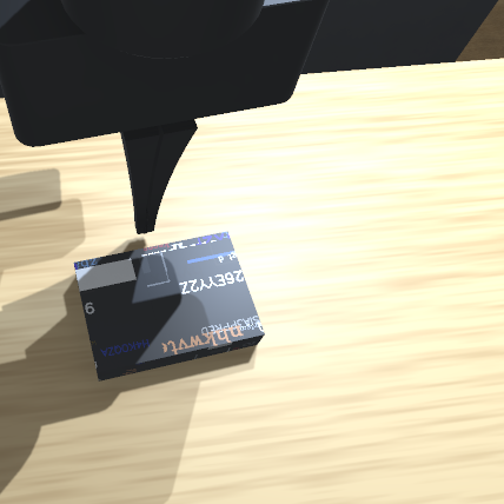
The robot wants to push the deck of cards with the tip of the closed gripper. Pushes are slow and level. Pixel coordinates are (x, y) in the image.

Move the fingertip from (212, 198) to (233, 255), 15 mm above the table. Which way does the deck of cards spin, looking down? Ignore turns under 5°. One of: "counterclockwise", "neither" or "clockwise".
clockwise
